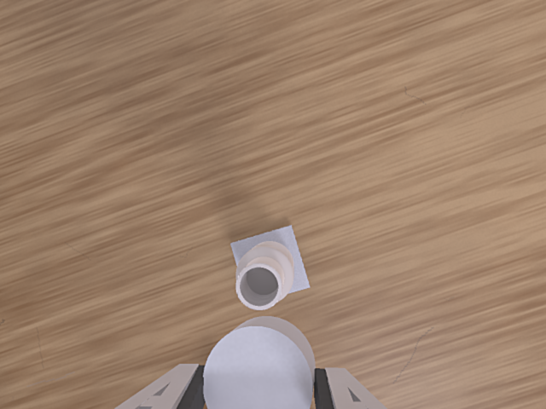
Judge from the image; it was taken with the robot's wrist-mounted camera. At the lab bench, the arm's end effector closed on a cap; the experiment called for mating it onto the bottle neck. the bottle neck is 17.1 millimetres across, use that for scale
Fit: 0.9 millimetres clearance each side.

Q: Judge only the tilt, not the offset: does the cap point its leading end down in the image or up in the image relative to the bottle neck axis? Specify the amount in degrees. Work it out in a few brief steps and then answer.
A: Leading end at [267, 365]
10 mm back along its center line: [259, 379]
If it were straight, that would be at [264, 385]
The difference has a component of 5.6 px up in the image
At about 4.66 px/mm, that's 5.6 / 4.66 = 1.2 mm
Its back end leans asin(1.2 / 10) = 7° that way, so its leading end points down in the image
Final answer: down, 7°
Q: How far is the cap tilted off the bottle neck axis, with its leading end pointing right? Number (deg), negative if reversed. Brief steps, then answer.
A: Leading end at [267, 365]
10 mm back along its center line: [259, 379]
If it were straight, that would be at [264, 385]
The difference has a component of 4.6 px left
At about 4.58 px/mm, that's 4.6 / 4.58 = 1.0 mm
Its back end leans asin(1.0 / 10) = 6° that way, so its leading end points right
Final answer: 6
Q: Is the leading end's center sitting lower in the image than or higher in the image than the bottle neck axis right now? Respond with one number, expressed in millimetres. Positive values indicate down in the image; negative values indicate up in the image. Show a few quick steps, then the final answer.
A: Leading end at [267, 365], bottle neck at [259, 286]
Gap along the axis ≈ 39.8 mm
Pushed straight on, it lands at [276, 317]
Its miss has a component of 30.5 px down in the image
Scale that way ≈ 2.79 px/mm
Offset = 30.5 / 2.79 = 10.9 mm
Final answer: 10.9
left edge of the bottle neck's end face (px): [235, 286]
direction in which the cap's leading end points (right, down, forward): [0.16, 0.15, 0.98]
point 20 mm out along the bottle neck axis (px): [252, 300]
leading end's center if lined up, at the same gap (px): [242, 319]
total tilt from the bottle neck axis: 9°
